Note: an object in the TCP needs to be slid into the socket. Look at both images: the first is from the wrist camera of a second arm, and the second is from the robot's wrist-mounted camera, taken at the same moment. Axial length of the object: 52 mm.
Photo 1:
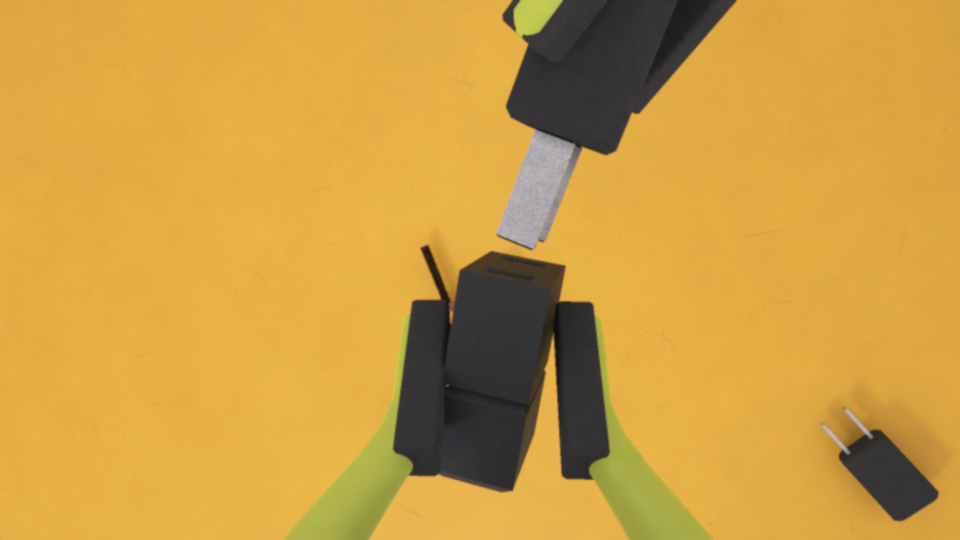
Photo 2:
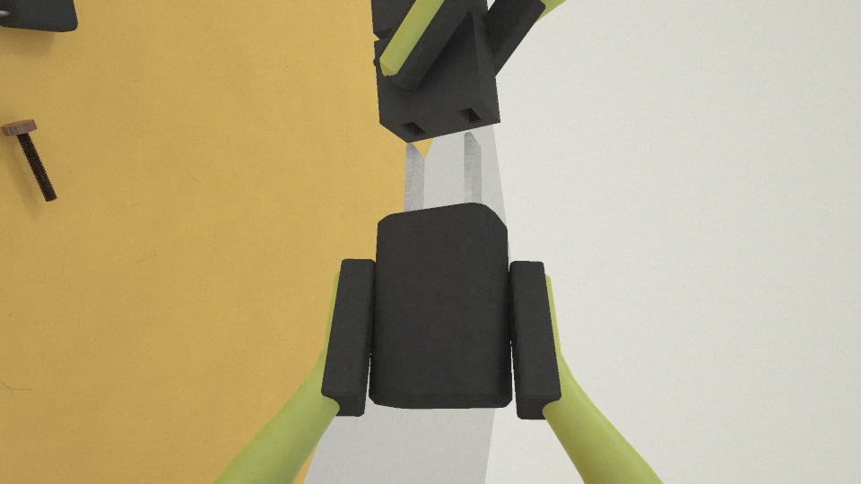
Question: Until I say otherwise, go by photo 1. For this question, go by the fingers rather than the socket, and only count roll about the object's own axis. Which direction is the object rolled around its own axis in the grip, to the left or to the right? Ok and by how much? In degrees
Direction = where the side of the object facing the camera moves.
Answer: Right, 22 degrees
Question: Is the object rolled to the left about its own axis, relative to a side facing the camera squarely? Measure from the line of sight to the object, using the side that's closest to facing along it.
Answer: Yes
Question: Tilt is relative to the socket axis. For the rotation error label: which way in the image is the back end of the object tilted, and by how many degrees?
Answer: Right, 11°
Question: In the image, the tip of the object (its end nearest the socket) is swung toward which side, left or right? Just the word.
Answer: left
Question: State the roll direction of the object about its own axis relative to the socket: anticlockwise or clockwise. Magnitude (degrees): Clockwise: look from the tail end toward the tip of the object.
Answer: 0 degrees
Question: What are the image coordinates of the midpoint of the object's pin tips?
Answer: (521, 239)
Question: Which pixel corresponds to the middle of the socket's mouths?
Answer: (517, 267)
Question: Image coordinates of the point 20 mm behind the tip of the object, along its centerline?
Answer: (567, 121)
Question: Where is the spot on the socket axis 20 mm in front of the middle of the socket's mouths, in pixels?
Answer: (538, 145)
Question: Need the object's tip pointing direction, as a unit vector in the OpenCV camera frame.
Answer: [-0.35, 0.92, 0.21]
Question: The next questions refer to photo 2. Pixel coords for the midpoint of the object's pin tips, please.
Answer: (443, 144)
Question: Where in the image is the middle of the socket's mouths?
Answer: (441, 123)
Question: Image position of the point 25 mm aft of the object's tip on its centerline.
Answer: (442, 259)
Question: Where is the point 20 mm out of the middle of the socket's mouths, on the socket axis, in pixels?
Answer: (449, 216)
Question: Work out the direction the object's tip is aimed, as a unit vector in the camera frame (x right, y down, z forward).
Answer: [0.02, -0.94, 0.34]
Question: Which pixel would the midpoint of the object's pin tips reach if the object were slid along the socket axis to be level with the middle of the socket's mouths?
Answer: (441, 123)
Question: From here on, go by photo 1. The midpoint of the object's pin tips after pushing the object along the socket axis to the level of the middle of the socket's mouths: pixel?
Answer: (516, 267)
